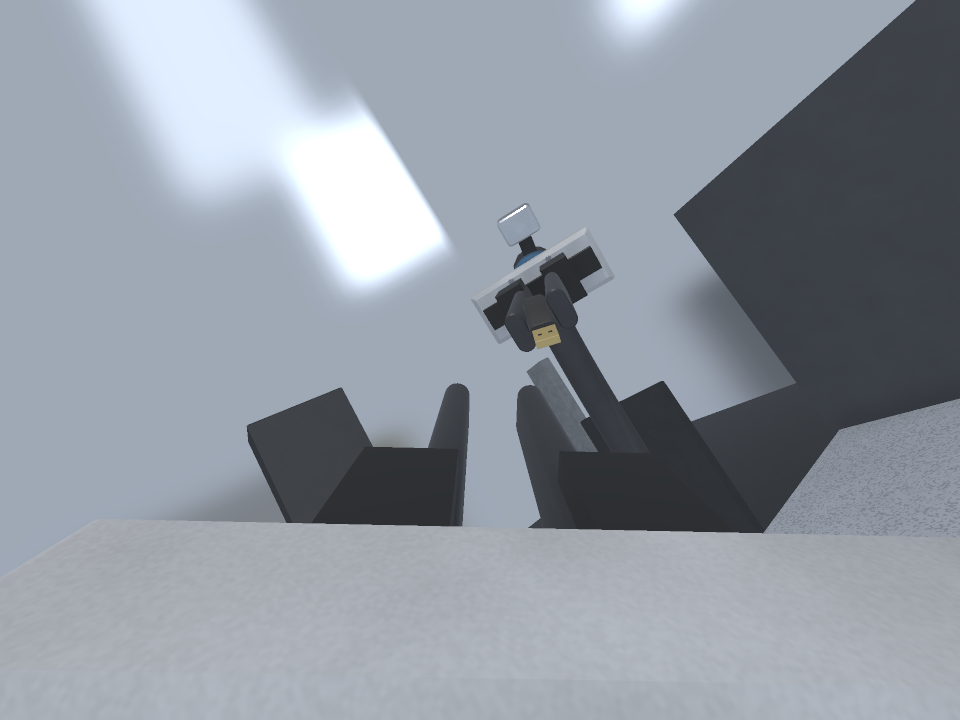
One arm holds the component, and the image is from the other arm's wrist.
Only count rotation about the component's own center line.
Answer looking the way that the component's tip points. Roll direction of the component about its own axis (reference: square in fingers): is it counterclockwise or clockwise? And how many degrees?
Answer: counterclockwise, 14°

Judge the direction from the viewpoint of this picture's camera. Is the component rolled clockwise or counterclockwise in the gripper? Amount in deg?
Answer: clockwise, 14°
